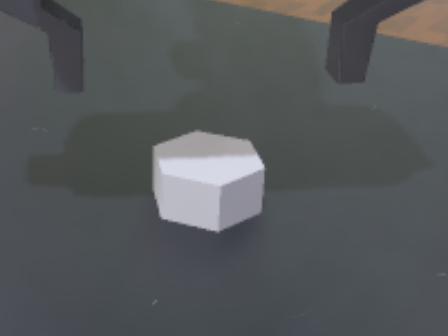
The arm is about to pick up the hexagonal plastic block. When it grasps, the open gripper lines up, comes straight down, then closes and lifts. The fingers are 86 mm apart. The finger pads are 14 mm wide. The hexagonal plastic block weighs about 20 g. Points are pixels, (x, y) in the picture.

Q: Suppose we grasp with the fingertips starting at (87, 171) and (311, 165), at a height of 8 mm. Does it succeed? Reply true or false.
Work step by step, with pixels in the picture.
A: Way in: clear.
The fingers overlap it by 11 mm from their tips.
Width at the pads: 36 mm
Once gripped, the pads press on it head-on.
Weight: about 20 g
Center of mass: (206, 178), 11 mm horizontally from the middle of where it's gripped
The pads can hold that.
Answer: true
